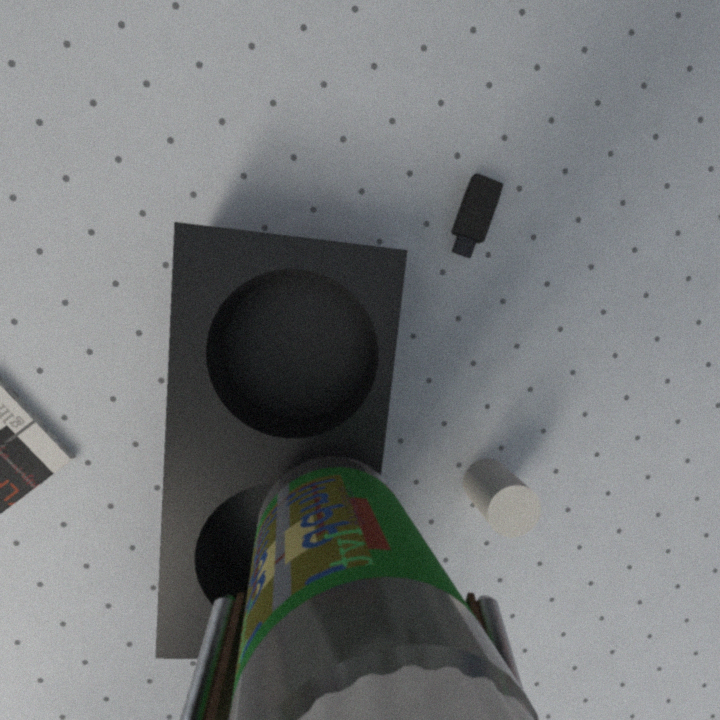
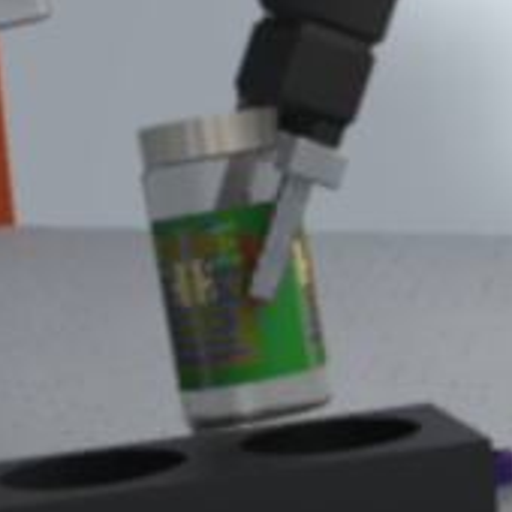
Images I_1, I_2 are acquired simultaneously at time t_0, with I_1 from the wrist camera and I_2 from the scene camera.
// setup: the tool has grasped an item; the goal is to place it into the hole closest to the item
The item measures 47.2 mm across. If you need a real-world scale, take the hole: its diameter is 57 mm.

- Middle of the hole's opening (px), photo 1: (276, 558)
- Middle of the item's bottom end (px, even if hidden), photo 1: (329, 522)
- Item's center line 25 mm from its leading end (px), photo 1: (339, 566)
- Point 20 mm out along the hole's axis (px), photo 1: (269, 600)
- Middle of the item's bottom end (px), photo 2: (260, 415)
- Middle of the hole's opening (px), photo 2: (329, 435)
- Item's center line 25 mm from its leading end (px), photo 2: (246, 337)
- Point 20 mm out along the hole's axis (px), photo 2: (323, 371)
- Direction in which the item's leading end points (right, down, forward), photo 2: [0.17, 0.99, 0.02]
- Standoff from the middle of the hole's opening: 6.2 mm
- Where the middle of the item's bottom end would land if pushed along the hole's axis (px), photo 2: (262, 434)
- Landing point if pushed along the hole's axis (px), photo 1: (328, 513)
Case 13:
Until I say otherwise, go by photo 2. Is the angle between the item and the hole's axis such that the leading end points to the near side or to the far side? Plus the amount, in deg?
4° to the near side
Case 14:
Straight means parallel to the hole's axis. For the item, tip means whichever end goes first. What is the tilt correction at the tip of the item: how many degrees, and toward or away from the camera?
4° away from the camera
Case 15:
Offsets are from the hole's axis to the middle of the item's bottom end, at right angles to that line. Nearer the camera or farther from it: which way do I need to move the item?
Nearer the camera.
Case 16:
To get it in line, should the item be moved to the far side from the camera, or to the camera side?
To the camera side, 13.5 mm.
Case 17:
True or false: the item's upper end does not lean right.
true
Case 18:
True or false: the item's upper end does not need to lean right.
false
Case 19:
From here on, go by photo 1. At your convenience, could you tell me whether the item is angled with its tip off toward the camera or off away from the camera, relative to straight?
Away
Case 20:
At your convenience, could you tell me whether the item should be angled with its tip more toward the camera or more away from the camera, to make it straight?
Toward
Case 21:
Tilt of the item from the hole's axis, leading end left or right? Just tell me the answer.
Left
